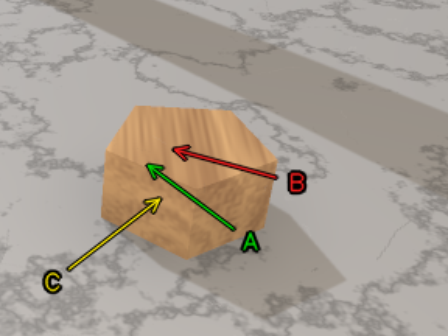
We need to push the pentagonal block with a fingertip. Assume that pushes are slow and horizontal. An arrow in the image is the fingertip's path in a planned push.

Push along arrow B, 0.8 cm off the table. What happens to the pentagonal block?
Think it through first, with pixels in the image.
The push goes from [275, 177] to [174, 149].
In the image, it goes mostly left.
The center of mass is at [183, 174]. Projected to the push's height, it's at [181, 191].
The push's line passes above the center of mass.
Pushing left, above the center of mass, turns it counterclockwise.
Answer: It slides, and turns counterclockwise by about 35° (seen from above).
